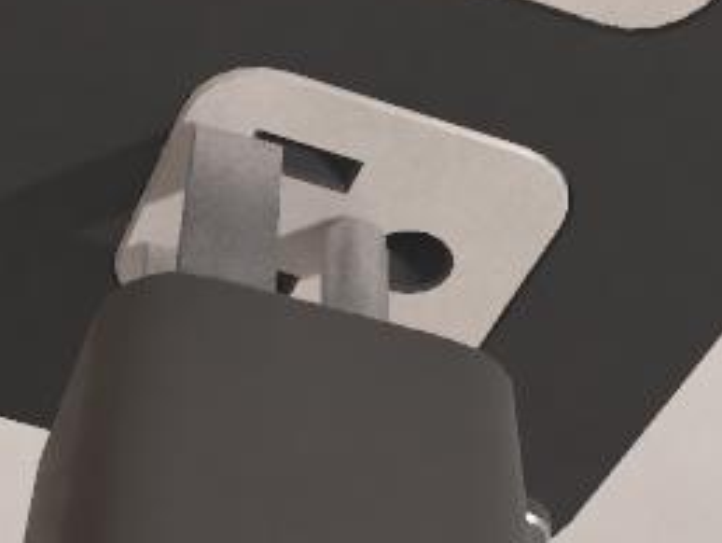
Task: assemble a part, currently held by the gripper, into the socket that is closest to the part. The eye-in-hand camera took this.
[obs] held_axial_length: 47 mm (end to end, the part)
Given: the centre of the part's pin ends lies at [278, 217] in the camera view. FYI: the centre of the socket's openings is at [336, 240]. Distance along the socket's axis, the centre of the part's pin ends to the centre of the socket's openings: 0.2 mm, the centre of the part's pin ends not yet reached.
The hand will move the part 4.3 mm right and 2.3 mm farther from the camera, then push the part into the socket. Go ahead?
Not yet. Turn the part 3° clockwise, as seen from its tail end. Then make that move, and push it straight in.
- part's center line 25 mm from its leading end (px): [263, 522]
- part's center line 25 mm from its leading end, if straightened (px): [263, 522]
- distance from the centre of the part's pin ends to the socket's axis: 4.9 mm
